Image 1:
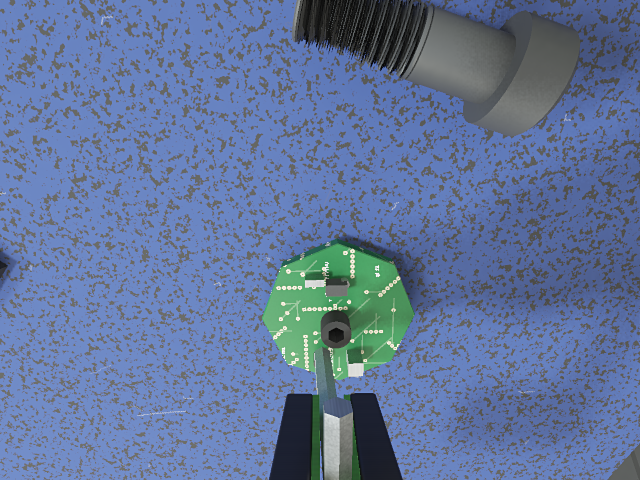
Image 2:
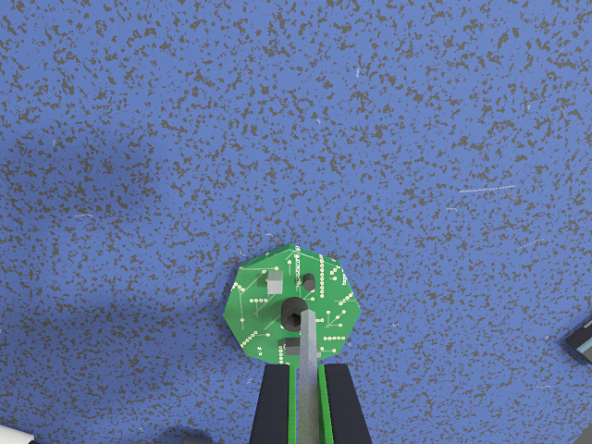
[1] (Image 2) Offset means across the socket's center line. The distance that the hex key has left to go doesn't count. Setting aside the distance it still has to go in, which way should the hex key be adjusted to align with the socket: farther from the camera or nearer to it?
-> Farther

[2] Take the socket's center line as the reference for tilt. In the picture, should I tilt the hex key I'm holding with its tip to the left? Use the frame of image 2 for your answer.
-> Yes

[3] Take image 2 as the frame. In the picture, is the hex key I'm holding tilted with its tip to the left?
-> No

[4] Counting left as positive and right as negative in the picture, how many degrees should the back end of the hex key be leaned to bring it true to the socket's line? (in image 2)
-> -3°

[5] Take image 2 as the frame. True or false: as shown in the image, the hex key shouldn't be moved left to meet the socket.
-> False

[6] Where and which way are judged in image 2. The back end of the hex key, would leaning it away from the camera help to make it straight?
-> No

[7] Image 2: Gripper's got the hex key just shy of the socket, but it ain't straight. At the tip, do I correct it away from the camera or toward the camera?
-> Away
